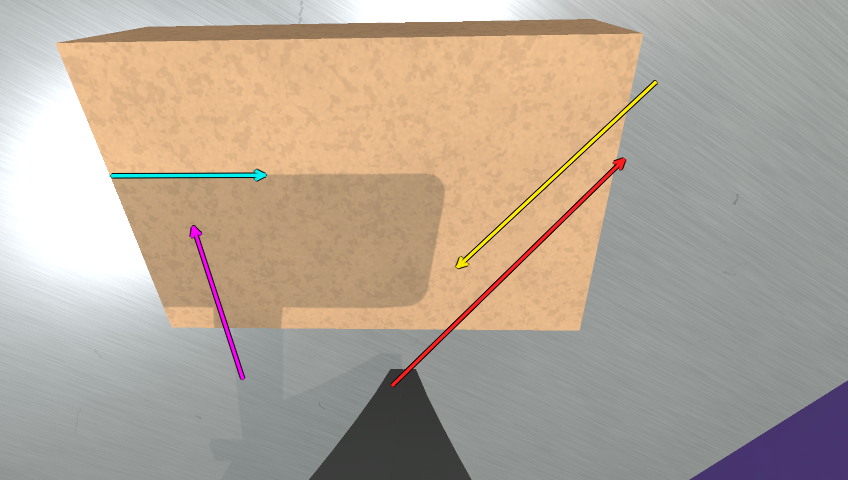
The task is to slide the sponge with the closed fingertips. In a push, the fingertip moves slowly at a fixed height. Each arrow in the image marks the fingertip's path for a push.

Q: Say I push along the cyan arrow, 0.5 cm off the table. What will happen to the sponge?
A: It slides along with almost no turn.
